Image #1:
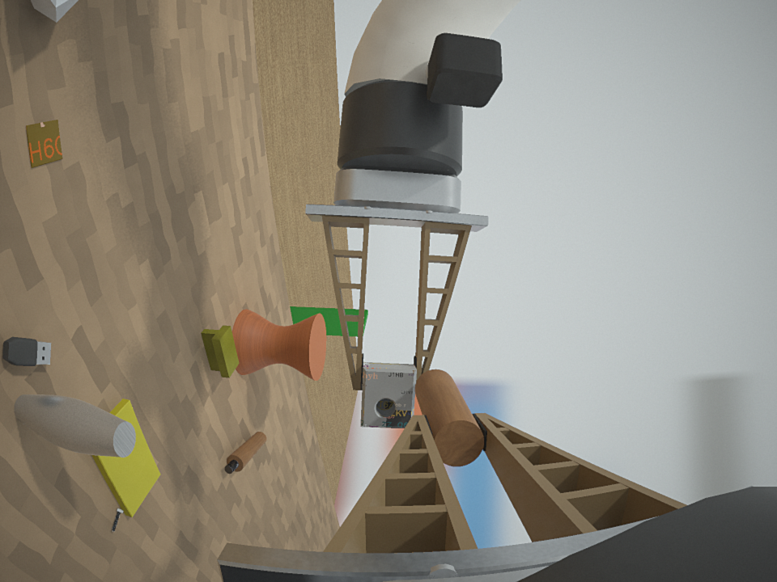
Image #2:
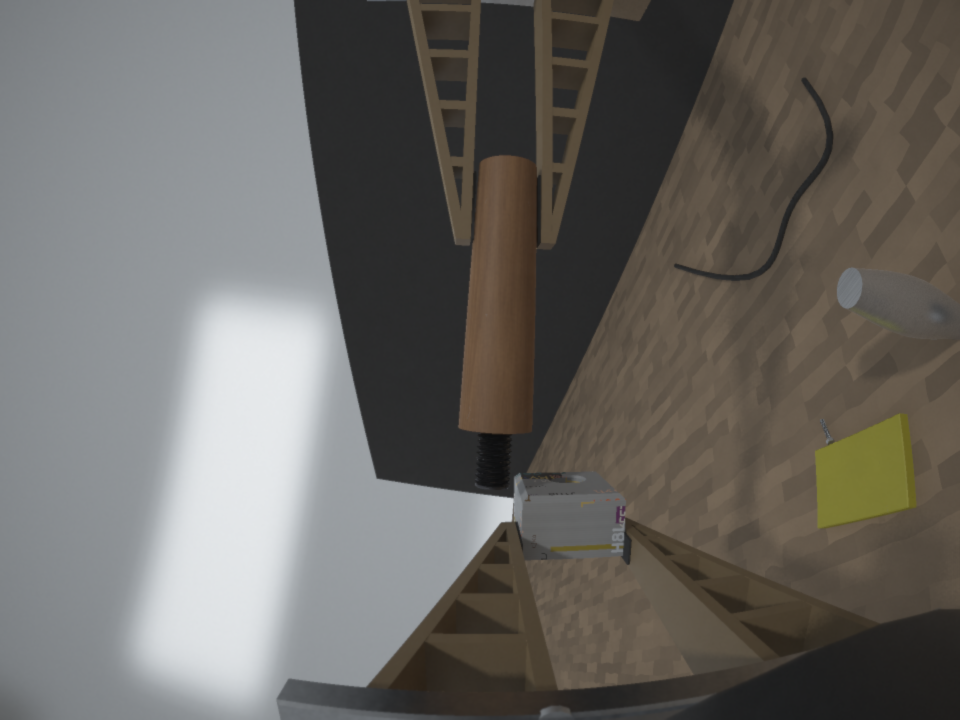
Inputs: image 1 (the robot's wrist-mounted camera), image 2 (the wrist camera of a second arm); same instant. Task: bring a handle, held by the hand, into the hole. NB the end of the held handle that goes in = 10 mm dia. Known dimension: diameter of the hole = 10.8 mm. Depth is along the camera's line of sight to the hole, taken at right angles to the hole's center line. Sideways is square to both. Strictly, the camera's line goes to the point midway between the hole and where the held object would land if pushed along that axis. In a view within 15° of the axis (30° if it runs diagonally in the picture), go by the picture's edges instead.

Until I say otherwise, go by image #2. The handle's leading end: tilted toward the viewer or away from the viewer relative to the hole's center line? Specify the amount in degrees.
Toward, 0.9°
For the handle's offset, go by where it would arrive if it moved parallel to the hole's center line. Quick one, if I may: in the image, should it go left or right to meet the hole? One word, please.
right
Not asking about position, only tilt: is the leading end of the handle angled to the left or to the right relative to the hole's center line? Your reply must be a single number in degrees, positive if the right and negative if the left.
-2.9
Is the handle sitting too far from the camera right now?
No
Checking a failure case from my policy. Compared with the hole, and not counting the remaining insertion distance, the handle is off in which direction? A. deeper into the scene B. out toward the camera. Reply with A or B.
B
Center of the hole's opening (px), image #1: (385, 408)
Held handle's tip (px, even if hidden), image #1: (431, 381)
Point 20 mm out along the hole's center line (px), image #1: (387, 419)
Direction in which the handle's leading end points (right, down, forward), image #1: [0.00, -0.01, 1.00]
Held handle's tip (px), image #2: (492, 486)
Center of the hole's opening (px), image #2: (566, 478)
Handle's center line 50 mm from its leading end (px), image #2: (501, 307)
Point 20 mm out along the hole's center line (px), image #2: (568, 416)
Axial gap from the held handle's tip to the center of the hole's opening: 2 mm
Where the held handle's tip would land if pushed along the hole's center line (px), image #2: (492, 492)
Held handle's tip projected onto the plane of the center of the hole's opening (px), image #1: (431, 380)
